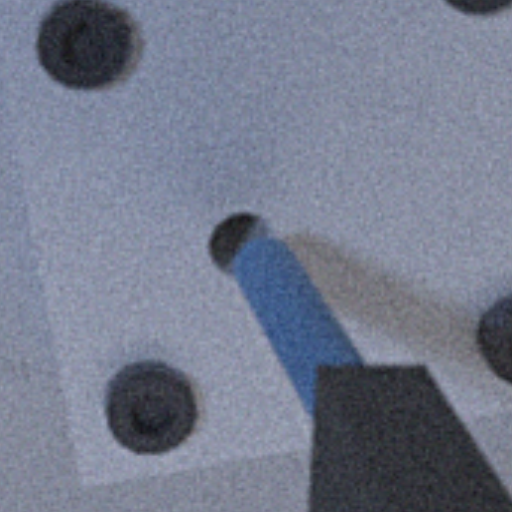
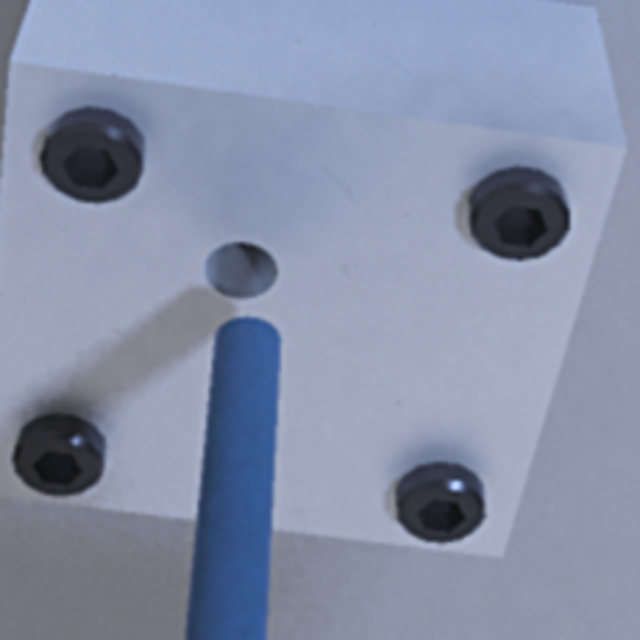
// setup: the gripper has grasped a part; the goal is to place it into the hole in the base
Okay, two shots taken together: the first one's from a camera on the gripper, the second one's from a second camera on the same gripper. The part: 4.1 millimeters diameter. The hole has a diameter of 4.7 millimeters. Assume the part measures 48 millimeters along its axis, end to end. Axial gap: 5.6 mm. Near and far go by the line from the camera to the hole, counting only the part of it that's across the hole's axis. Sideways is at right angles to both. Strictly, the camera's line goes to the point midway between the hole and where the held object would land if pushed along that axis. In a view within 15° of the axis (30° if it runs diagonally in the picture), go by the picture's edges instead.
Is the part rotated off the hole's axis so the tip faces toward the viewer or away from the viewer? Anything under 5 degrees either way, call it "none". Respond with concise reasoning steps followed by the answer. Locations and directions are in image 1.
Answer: Tip at (265,267)
10 mm back along its center line: (308,339)
If it were straight, that would be at (303,342)
The difference has a component of 1.1 px toward the viewer
At about 16.31 px/mm, that's 1.1 / 16.31 = 0.1 mm
Its rear end leans asin(0.1 / 10) = 1° that way, so its tip points away from the viewer
Final answer: none

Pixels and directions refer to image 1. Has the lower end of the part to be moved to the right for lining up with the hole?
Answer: No

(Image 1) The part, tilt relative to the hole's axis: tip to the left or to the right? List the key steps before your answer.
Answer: Tip at (265,267)
10 mm back along its center line: (308,339)
If it were straight, that would be at (303,342)
The difference has a component of 5.5 px to the right
At about 17.79 px/mm, that's 5.5 / 17.79 = 0.3 mm
Its rear end leans asin(0.3 / 10) = 2° that way, so its tip points to the left
Final answer: Left

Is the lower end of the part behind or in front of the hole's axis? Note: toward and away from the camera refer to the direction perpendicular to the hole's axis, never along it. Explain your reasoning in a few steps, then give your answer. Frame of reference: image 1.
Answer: Image 1: tip at (265,267), hole at (243,245)
Image 2: tip at (248,341), hole at (240,270)
Let g be the gap along the axis, d the offset away from image 1's camera, and s the offset to the right in image 1
s ≈ 0.6 mm
In image 1 it looks 1.8 mm out along the axis: 0.44 g + 0.9 d - 0.01 s = 1.8
In image 2 it looks 4.1 mm out along the axis: 0.67 g + 0.17 d + 0.72 s = 4.1
Solving: g = 5.7 mm, d = -0.8 mm
Final answer: In front
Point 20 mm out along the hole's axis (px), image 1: (318,397)
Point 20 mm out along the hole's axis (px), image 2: (213,533)
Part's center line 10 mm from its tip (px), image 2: (237,477)
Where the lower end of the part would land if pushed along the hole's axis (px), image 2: (253,277)
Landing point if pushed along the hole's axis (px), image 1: (247,232)

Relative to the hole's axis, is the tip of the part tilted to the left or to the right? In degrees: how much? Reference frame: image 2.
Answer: 1 degree left

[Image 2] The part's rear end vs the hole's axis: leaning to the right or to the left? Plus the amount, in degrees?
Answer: 1 degree right
